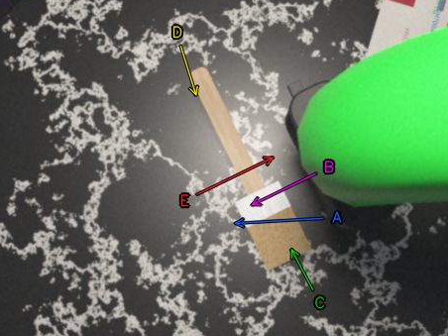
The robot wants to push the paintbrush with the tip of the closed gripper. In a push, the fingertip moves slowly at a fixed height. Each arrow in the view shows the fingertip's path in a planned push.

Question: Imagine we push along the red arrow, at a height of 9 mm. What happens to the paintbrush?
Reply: It slides, and turns clockwise by about 25° (seen from above).
